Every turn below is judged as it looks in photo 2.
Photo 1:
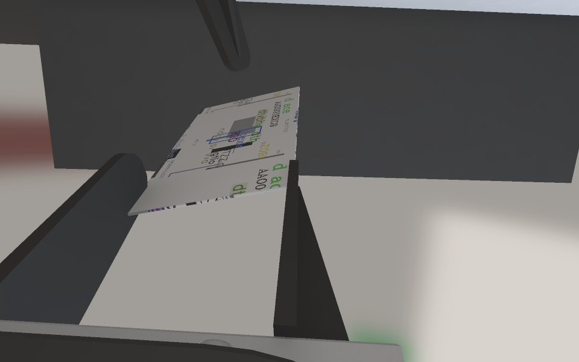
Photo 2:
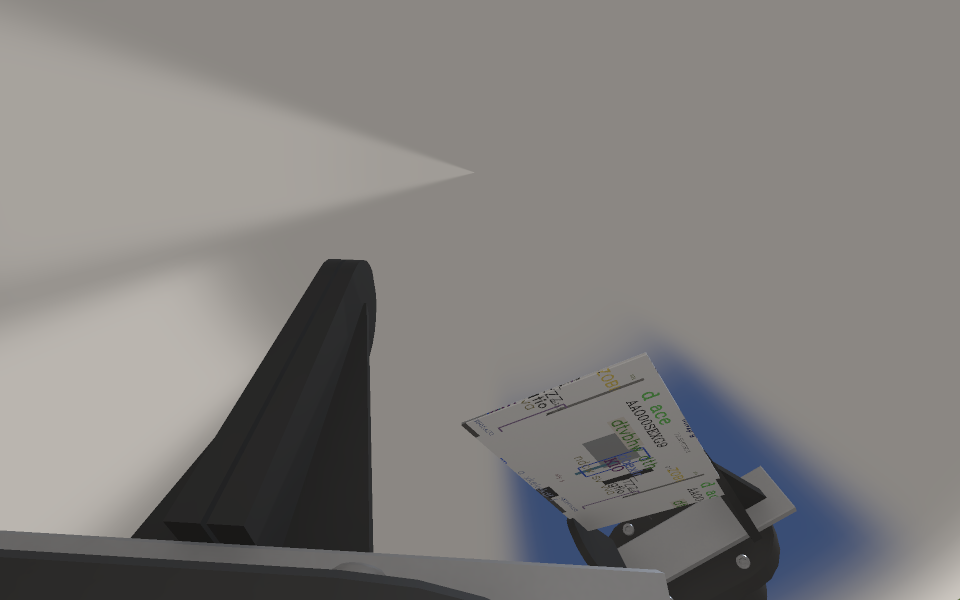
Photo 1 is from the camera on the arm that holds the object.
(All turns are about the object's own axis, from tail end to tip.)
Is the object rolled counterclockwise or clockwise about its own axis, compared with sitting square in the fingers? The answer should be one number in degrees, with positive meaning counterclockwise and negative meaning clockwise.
-15
